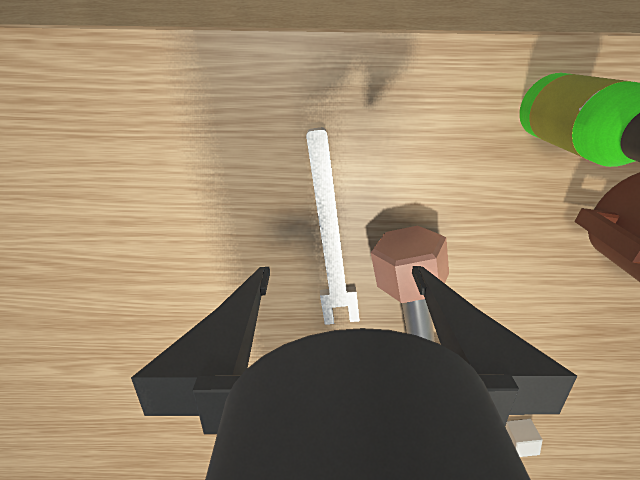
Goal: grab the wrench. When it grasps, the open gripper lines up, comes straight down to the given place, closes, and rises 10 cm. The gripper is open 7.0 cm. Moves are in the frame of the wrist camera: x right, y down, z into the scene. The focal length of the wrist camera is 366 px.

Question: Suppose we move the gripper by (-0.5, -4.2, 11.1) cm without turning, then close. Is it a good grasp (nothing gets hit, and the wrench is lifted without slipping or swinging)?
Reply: No
